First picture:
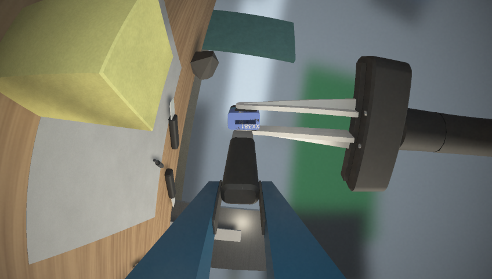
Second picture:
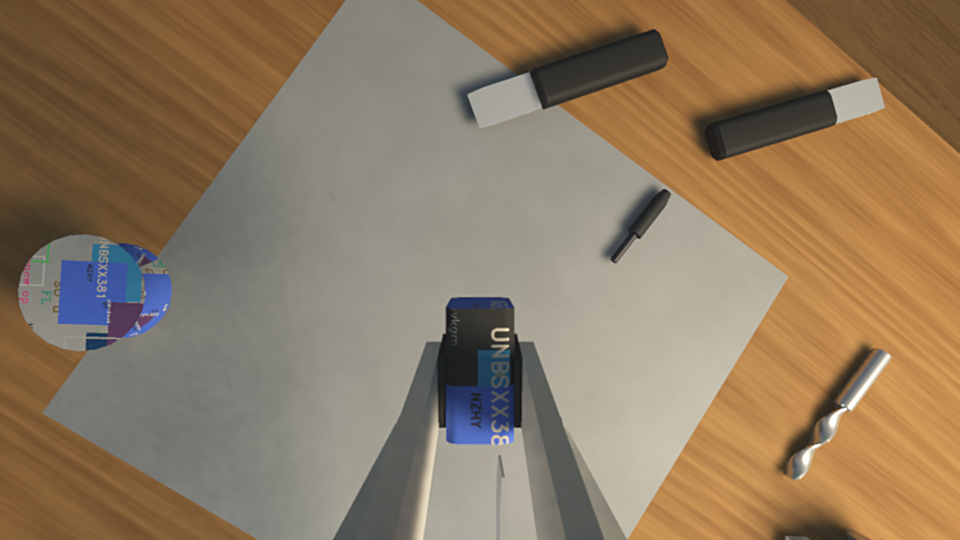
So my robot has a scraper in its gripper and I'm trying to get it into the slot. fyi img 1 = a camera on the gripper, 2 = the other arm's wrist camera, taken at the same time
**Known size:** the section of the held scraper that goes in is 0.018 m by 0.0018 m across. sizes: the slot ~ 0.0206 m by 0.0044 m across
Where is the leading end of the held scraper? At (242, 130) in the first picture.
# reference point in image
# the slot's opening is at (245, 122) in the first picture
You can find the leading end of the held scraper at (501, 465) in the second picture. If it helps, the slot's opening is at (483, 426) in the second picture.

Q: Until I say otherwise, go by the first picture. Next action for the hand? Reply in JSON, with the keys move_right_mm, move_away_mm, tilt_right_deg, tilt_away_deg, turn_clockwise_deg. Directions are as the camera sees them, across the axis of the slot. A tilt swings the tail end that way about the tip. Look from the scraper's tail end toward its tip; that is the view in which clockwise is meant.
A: {"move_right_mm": 1.9, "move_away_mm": -5.2, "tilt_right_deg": 0, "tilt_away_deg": 0, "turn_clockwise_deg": -2}
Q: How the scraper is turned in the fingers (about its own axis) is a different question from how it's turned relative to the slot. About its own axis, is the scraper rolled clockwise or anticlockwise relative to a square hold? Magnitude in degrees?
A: 2 deg clockwise
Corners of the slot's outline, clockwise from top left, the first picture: (234, 119), (255, 120), (255, 124), (234, 124)
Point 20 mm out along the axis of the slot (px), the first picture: (245, 128)
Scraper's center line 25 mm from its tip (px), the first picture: (242, 140)
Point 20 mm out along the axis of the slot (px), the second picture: (483, 496)
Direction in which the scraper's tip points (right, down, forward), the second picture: [0.00, -1.00, -0.04]
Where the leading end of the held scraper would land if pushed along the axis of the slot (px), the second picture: (501, 424)
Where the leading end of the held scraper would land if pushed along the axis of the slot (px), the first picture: (243, 127)
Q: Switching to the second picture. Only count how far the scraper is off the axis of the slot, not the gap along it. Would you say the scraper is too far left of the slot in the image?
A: No
